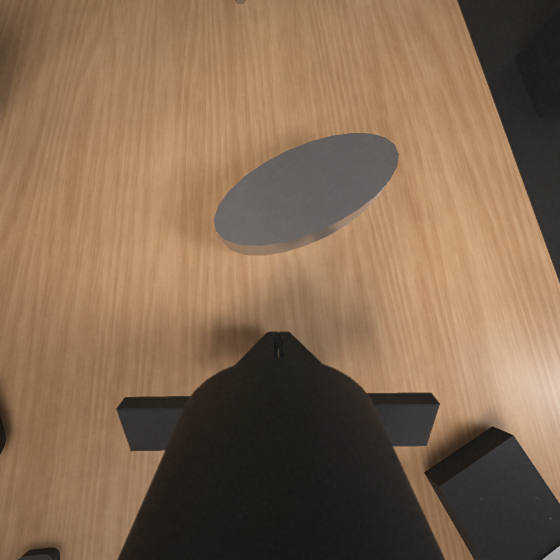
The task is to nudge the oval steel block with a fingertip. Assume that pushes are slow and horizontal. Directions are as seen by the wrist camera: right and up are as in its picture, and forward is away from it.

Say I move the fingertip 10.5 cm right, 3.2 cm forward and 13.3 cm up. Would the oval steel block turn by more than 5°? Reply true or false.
false

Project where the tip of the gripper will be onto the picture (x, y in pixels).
[422, 148]

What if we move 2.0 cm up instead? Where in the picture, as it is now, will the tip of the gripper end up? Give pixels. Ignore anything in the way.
[278, 307]
